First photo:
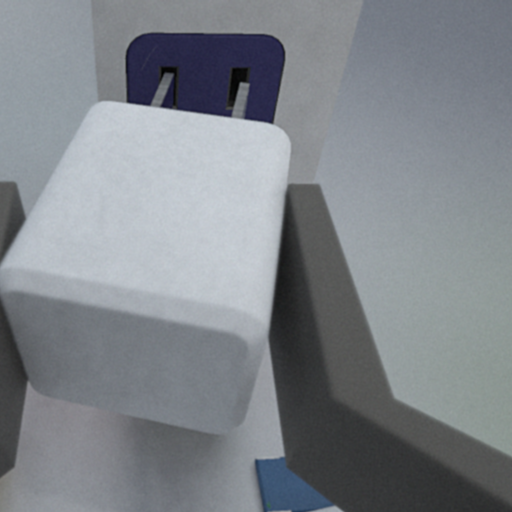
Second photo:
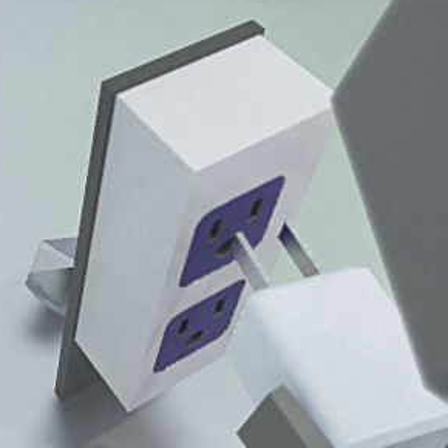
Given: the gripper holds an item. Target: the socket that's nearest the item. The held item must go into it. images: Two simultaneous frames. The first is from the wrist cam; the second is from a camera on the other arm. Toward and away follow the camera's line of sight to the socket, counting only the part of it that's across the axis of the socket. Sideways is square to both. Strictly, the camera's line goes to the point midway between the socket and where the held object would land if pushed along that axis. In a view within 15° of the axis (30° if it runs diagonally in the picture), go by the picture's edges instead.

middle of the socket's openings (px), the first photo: (201, 113)
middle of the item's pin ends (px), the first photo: (203, 120)
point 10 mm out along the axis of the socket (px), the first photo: (204, 143)
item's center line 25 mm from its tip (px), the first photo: (174, 213)
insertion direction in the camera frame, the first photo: [0.00, -0.73, 0.68]
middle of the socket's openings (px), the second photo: (231, 233)
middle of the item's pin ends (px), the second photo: (253, 246)
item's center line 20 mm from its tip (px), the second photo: (299, 319)
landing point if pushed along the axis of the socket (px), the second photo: (233, 226)
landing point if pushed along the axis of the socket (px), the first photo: (201, 100)
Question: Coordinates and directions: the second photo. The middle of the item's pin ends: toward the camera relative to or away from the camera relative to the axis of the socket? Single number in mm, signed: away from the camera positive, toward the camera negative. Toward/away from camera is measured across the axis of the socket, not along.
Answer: -2.3
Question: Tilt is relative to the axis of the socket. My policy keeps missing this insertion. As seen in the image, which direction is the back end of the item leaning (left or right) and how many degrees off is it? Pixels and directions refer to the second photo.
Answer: Left, 12 degrees
